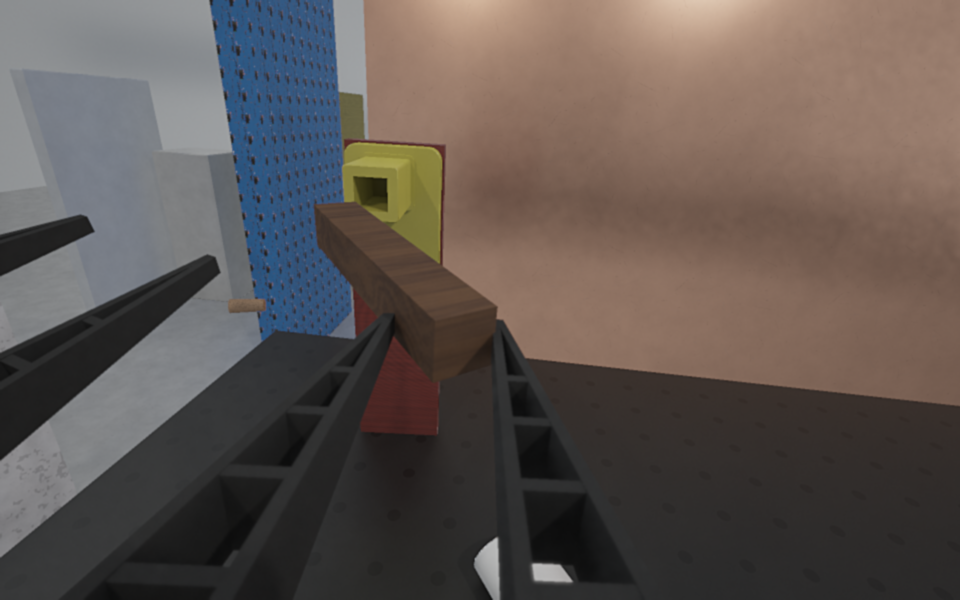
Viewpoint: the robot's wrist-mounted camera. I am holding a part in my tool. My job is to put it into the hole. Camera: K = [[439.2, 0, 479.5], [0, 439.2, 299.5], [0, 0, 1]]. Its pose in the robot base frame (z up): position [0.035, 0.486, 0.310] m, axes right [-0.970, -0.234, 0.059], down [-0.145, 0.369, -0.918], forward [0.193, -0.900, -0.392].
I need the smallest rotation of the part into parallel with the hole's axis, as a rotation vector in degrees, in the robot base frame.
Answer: [3, 1, -33]

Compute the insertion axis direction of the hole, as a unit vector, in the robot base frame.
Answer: [0.23, -0.97, 0.00]

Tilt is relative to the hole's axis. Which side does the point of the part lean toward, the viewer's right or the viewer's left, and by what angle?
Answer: The viewer's left, 33°

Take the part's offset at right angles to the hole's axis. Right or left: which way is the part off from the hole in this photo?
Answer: It's off to the right.

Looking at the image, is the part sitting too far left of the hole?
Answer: No

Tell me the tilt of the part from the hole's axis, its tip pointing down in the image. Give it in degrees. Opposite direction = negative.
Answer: -5

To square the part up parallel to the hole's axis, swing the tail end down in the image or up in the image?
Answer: Up

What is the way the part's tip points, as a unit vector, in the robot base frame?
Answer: [0.72, -0.69, 0.05]

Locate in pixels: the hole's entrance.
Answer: [370, 194]

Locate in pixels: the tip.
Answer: [336, 223]

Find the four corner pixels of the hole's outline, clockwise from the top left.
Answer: [352, 175], [387, 178], [388, 212], [354, 210]

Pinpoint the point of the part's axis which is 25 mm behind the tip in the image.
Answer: [360, 245]

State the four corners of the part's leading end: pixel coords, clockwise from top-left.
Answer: [313, 204], [355, 201], [357, 240], [317, 244]

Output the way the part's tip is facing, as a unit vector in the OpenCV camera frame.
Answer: [-0.54, -0.41, 0.74]

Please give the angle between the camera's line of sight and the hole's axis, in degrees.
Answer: 17

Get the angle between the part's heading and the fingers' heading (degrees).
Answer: 33

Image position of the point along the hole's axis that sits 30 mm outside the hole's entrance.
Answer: [353, 206]

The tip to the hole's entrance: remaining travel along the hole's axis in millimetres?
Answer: 60.7 mm

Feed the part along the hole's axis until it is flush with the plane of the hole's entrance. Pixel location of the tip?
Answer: [375, 193]

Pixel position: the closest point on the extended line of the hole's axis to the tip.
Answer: [330, 224]
